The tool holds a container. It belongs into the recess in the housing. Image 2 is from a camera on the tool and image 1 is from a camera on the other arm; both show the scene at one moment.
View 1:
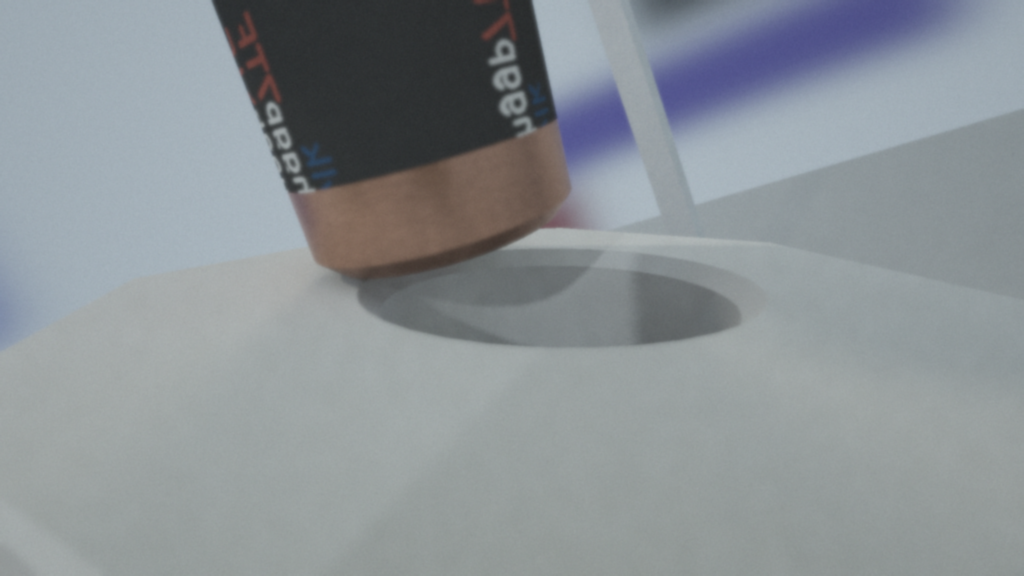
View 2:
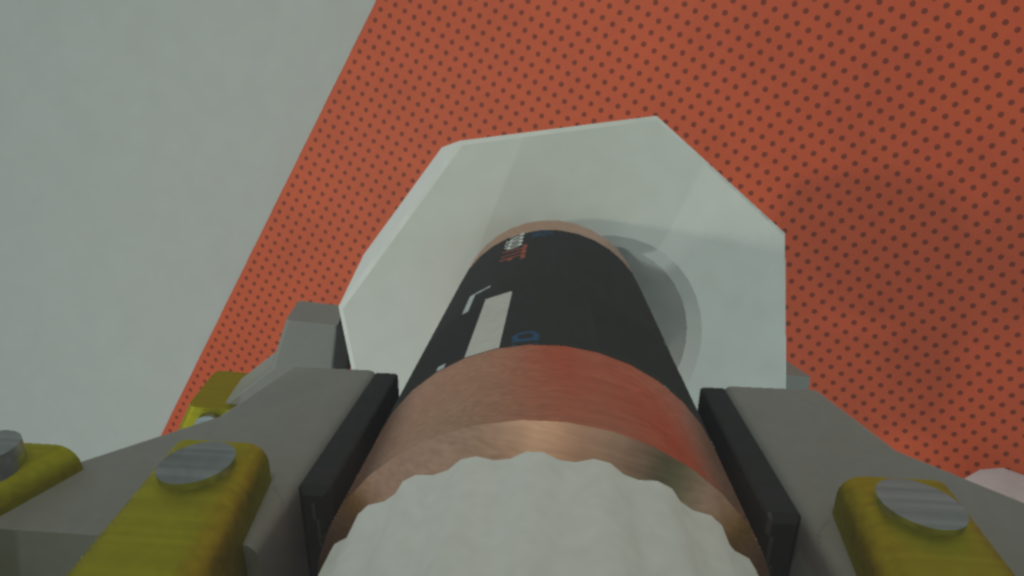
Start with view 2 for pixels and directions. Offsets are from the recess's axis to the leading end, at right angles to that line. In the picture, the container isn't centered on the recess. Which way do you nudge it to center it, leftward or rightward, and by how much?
Rightward, 10.7 mm
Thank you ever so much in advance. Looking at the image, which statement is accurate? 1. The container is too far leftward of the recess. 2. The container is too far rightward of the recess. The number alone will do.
1
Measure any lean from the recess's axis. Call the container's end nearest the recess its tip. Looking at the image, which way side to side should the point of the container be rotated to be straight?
Left
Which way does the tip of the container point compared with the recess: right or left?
Right
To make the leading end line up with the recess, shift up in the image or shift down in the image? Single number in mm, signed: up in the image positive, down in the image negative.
-8.9
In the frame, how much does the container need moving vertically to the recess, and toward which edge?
8.9 mm, toward the bottom edge
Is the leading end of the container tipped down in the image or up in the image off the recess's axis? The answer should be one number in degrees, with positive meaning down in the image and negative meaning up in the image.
-5
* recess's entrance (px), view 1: (556, 281)
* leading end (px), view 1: (448, 233)
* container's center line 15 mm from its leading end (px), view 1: (408, 98)
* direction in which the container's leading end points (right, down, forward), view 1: [0.24, 0.91, 0.34]
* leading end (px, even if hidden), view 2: (549, 304)
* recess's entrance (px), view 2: (600, 343)
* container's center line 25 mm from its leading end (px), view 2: (546, 370)
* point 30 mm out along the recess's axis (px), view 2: (675, 416)
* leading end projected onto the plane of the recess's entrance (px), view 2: (543, 298)
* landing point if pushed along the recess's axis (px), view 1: (449, 267)
